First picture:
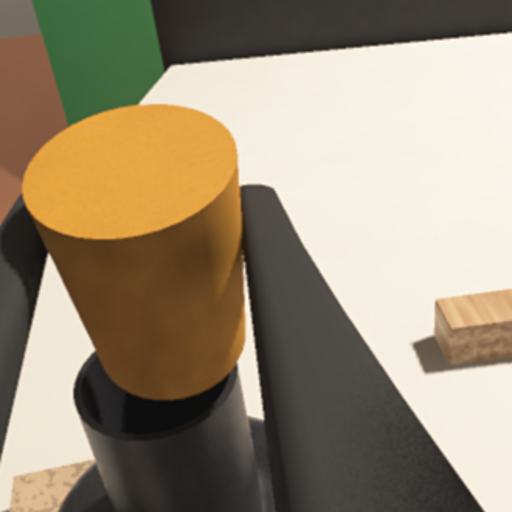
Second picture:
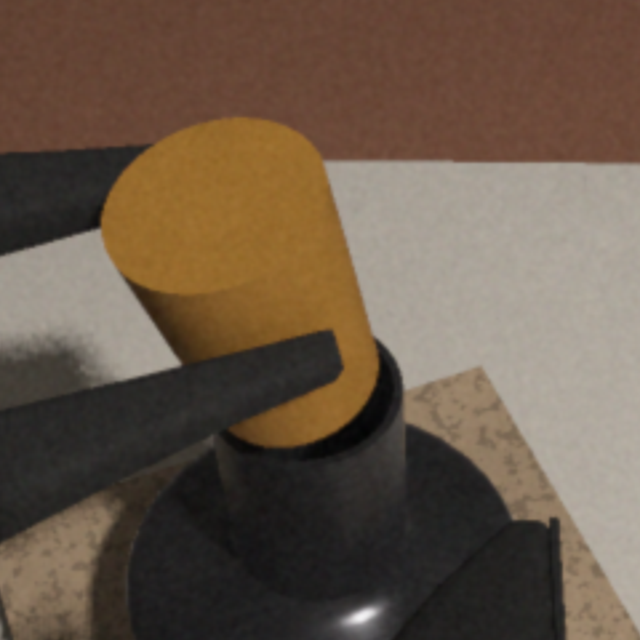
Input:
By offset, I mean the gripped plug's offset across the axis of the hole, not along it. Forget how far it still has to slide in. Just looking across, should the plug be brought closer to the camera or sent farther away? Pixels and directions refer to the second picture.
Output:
farther away
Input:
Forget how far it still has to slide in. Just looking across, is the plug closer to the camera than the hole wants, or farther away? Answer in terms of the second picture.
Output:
closer
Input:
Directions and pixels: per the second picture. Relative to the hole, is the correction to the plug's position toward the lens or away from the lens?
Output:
Away from the lens
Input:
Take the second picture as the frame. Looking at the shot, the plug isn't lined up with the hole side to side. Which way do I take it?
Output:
Right
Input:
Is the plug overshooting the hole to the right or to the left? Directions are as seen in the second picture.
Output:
left
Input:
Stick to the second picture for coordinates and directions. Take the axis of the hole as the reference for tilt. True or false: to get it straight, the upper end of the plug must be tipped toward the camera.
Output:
False
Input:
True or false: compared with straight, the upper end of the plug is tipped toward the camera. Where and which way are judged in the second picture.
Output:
True
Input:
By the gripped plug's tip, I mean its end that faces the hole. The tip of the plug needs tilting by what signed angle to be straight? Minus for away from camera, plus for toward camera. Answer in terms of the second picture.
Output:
+3°
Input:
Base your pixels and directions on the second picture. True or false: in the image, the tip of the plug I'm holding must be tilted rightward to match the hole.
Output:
False
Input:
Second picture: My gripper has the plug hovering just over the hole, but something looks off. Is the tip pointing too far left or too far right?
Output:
Too far right.
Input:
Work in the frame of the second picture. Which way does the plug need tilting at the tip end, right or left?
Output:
Left
